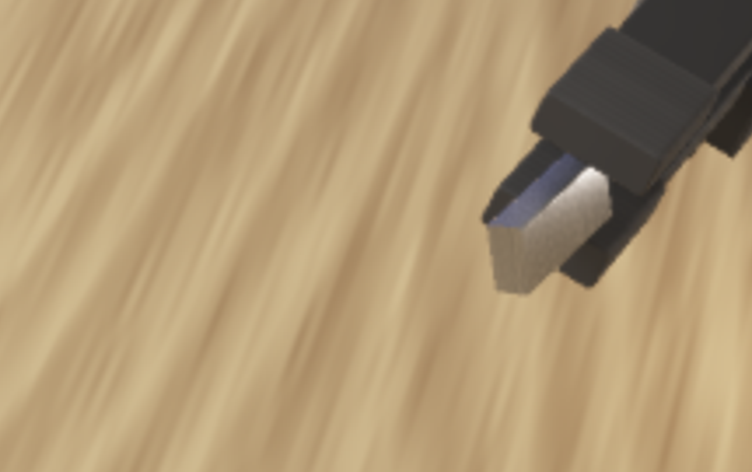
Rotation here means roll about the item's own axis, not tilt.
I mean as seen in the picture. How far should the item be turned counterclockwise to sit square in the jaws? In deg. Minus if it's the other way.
-32

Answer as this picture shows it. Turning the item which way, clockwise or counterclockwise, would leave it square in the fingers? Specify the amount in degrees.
32 degrees clockwise

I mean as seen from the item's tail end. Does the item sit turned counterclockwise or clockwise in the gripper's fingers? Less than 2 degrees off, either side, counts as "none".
clockwise
